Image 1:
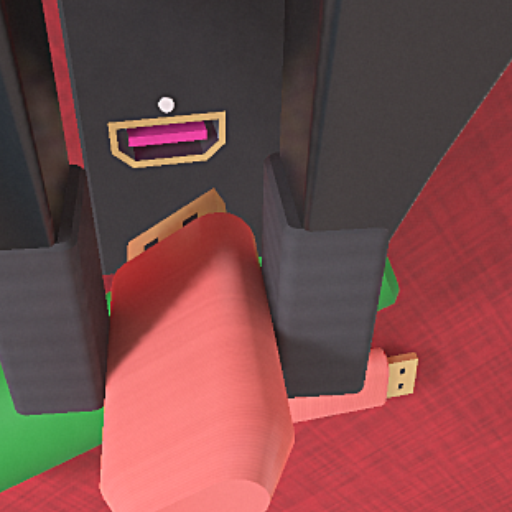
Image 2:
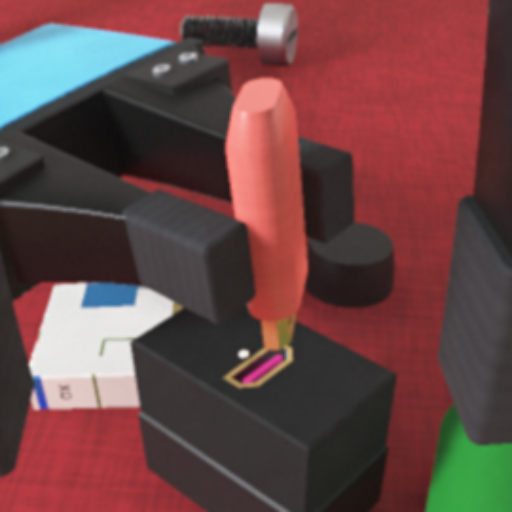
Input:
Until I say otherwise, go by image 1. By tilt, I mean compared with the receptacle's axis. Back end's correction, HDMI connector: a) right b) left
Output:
a
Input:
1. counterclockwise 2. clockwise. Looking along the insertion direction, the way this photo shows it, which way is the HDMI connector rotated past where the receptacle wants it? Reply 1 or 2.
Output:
1
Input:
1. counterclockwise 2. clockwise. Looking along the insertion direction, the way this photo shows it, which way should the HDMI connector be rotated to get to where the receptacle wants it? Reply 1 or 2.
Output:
2
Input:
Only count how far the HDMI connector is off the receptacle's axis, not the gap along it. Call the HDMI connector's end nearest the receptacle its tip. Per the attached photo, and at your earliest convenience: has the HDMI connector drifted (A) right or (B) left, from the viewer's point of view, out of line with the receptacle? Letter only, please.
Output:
B
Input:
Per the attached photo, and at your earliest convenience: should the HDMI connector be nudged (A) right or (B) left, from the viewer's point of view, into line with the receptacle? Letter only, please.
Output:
A
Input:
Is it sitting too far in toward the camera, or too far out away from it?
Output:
Too far out away from it
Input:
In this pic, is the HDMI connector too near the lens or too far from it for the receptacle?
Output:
Too far
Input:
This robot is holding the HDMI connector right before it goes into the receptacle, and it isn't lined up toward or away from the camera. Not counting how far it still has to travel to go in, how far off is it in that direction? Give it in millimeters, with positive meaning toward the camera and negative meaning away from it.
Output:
-5.4 mm
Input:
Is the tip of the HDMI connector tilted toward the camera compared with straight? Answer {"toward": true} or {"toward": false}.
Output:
{"toward": false}
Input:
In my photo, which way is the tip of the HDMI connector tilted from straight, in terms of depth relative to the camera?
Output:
Away from the camera
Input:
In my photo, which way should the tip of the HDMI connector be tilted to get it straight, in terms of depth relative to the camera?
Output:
Toward the camera
